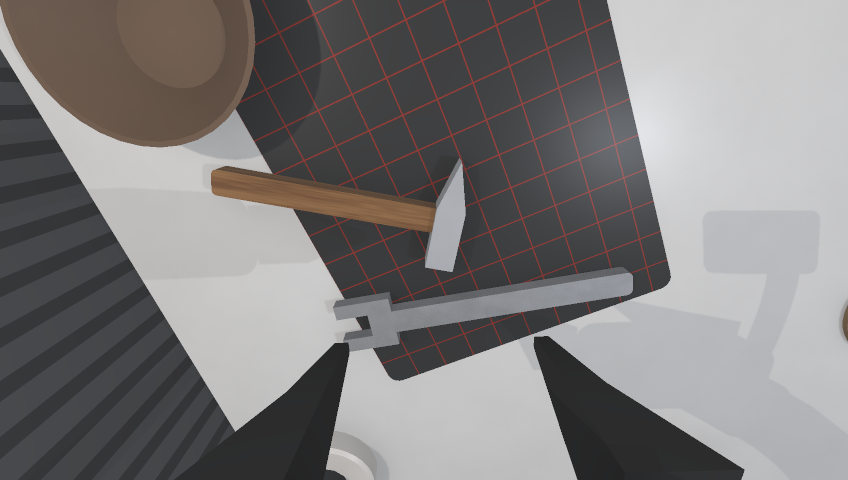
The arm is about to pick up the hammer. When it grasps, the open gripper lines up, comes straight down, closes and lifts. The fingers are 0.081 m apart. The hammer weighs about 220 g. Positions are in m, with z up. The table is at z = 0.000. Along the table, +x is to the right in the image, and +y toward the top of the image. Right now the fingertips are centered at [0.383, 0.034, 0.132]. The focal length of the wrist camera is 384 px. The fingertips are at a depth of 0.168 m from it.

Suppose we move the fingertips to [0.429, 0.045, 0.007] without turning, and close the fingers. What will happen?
A finger hits the hammer on the way in.
